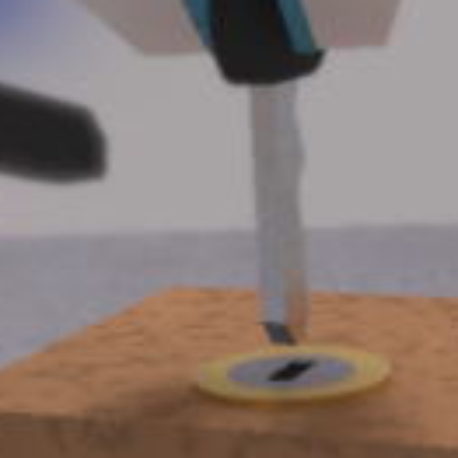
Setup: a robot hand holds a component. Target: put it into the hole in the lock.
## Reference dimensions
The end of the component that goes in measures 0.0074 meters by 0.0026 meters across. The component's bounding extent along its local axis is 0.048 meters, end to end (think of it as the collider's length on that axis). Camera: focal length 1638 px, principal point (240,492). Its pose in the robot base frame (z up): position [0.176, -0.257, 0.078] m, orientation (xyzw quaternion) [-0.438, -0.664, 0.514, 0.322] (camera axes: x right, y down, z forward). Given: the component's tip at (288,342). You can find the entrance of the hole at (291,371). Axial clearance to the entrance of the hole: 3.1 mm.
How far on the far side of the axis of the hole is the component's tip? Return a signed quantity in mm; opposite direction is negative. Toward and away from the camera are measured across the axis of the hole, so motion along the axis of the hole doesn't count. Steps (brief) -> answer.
Tip at (288,342), hole at (291,371)
Gap along the axis ≈ 3.1 mm
Pushed straight in, it lands at (290,371)
Its miss has a component of 0.1 px closer to the camera
Scale that way ≈ 2.51 px/mm
Offset = 0.1 / 2.51 = 0.0 mm
Final answer: 0.0

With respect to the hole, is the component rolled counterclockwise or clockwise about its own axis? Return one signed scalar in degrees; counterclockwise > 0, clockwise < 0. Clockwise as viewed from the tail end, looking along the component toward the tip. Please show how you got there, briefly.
Across its tip, its midline runs from (277,341) to (300,343)
Matched to the hole, that would run from (277,341) to (300,343)
So it's rolled about 0°
Final answer: 0

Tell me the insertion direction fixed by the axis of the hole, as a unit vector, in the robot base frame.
[-0.08, 0.00, -1.00]

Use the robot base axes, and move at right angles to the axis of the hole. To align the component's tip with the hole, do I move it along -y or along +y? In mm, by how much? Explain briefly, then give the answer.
Move right ≈ 0.1 mm, along [-0.39, 0.92, 0.03]
Move farther from the camera ≈ 0.0 mm, along [-0.92, -0.39, 0.07]
y: 0.1 × 0.92 + 0.0 × -0.39 = 0.1 mm
Final answer: +y, 0.1 mm

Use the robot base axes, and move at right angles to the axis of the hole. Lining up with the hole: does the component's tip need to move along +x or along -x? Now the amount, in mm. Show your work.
Move right ≈ 0.1 mm, along [-0.39, 0.92, 0.03]
Move farther from the camera ≈ 0.0 mm, along [-0.92, -0.39, 0.07]
x: 0.1 × -0.39 + 0.0 × -0.92 = 0.0 mm
Final answer: 0.0 mm

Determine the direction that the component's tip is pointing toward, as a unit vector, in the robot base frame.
[-0.07, 0.01, -1.00]

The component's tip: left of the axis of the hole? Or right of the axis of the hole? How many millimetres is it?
left, 0.1 mm

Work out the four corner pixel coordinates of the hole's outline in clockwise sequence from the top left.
(264,380), (292,361), (317,362), (290,382)

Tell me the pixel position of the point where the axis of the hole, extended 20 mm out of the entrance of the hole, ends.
(282,178)

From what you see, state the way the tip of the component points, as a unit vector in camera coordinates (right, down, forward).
[0.06, 0.94, 0.33]

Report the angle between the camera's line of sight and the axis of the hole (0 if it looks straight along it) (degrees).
75°

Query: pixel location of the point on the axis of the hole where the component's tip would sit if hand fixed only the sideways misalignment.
(290,342)

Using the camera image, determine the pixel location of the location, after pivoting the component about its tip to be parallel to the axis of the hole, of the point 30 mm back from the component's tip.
(275,43)
